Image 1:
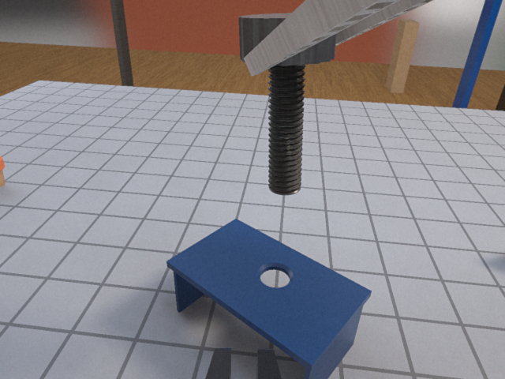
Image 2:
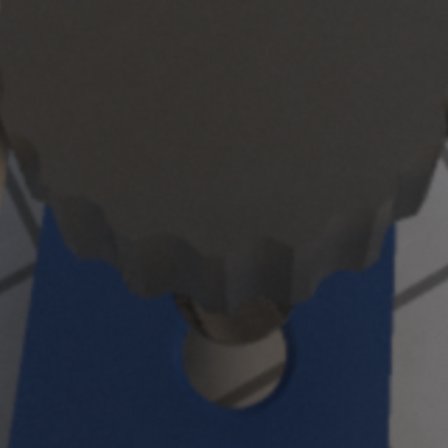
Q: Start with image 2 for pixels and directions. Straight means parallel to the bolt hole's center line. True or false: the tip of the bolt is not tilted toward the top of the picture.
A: True
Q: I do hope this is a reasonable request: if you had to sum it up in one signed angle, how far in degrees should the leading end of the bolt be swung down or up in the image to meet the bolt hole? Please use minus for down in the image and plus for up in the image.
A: +4°
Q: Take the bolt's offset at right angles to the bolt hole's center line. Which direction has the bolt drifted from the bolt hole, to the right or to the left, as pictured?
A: It has drifted to the right.
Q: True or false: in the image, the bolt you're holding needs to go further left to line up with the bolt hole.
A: True
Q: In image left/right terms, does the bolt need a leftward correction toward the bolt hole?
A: Yes
